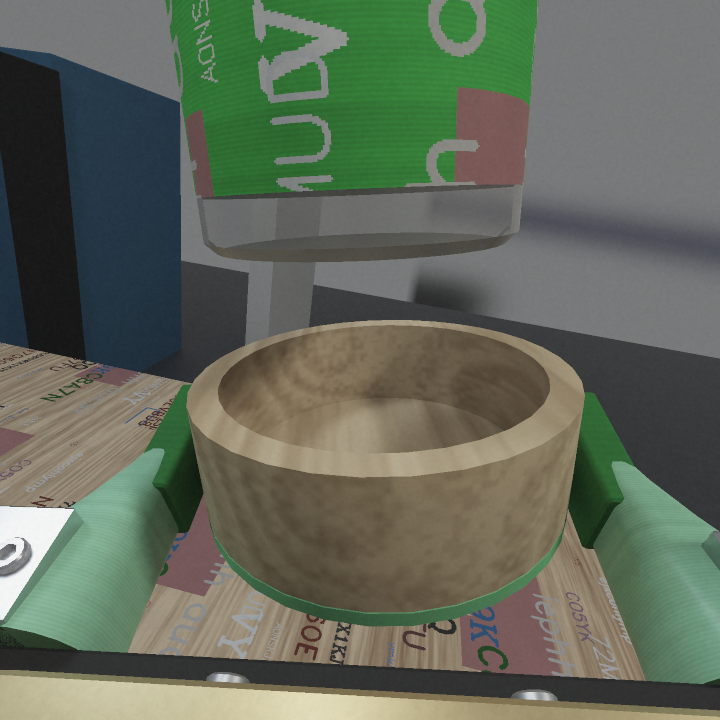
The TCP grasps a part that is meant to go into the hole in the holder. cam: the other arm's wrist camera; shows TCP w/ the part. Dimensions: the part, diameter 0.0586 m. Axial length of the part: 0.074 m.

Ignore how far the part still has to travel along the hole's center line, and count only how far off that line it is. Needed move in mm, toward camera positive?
1.6 mm

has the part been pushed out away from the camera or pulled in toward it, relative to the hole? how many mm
pushed out away from the camera, 1.6 mm

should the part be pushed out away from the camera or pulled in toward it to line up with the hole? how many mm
pulled in toward the camera, 1.6 mm

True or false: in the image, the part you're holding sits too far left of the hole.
True

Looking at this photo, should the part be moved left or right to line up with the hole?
It should be moved right.
